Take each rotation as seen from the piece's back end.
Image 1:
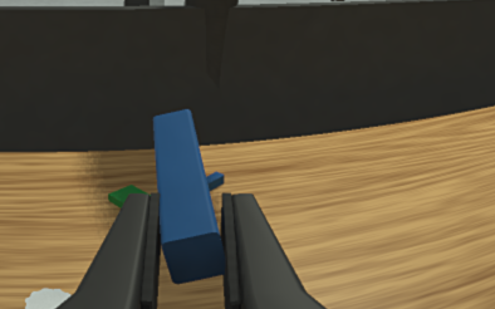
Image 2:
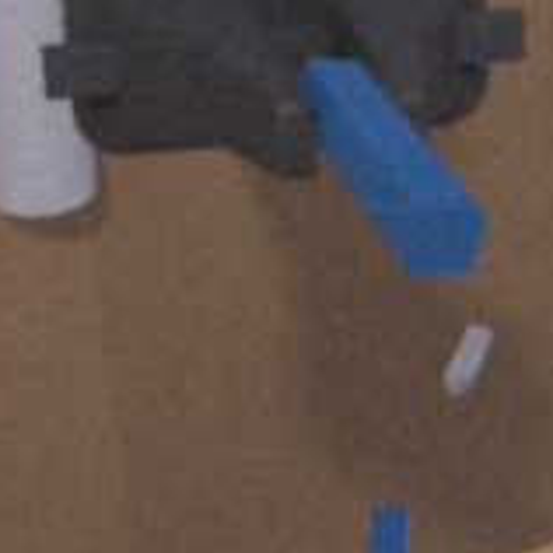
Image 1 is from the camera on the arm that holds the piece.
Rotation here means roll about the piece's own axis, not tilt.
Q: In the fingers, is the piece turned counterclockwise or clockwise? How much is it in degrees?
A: Counterclockwise, 12°
